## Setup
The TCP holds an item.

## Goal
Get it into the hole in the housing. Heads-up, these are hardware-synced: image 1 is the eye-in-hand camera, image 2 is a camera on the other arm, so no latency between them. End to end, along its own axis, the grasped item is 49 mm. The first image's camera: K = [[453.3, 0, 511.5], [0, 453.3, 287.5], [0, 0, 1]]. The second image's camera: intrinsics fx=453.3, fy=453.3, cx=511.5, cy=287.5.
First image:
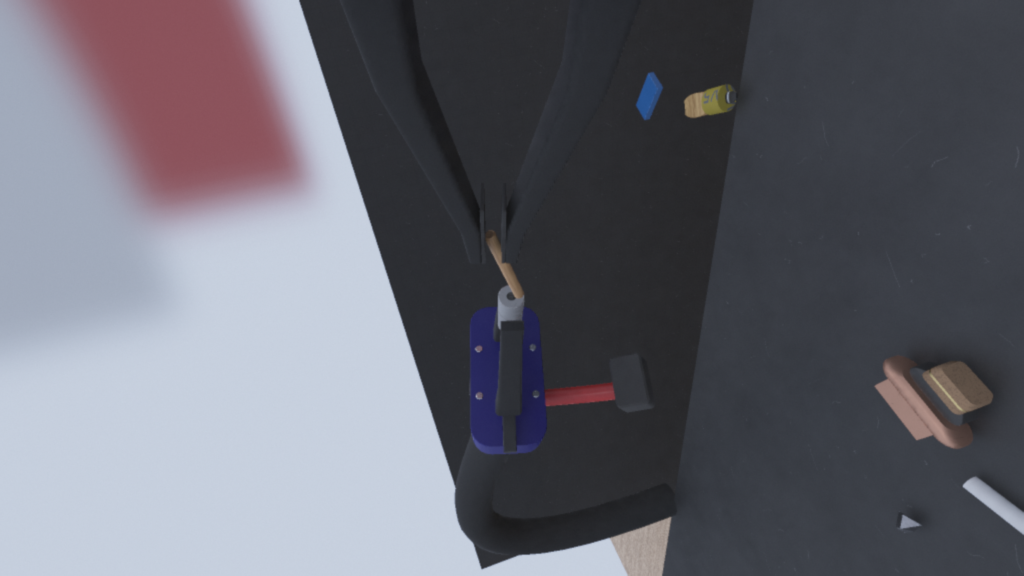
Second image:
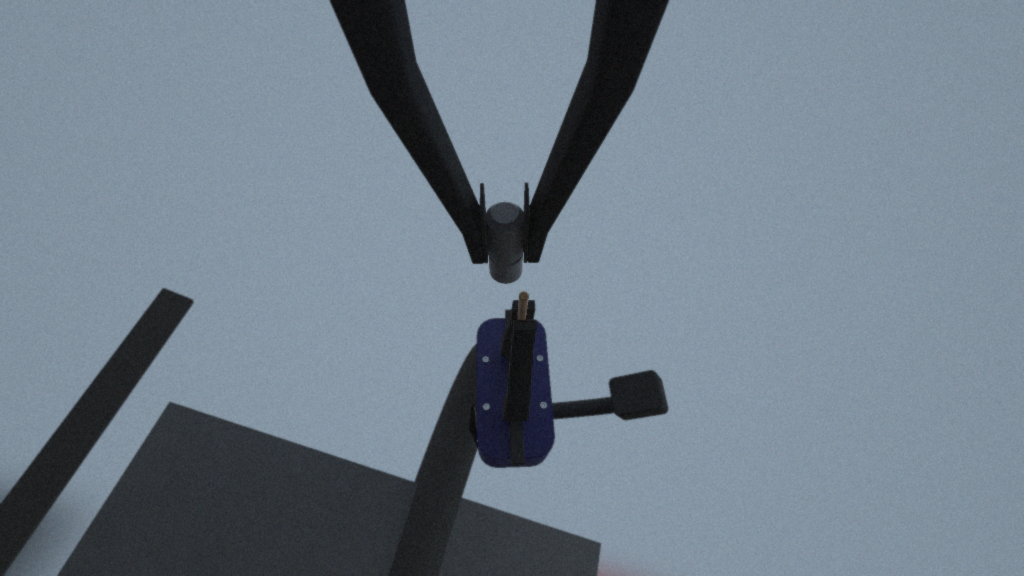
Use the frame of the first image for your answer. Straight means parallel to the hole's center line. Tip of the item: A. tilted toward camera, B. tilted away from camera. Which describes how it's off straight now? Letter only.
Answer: B

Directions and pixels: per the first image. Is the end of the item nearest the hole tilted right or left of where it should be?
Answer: right

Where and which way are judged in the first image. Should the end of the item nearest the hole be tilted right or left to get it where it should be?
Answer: left

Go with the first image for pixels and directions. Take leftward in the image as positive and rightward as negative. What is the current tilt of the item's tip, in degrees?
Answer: -14.8°

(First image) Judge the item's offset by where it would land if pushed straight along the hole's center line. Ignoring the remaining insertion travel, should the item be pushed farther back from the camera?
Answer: Yes.

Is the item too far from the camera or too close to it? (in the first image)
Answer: Too close to the camera, by 6.9 mm.

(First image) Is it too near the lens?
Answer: Yes

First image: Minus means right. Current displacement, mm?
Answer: -3.5 mm
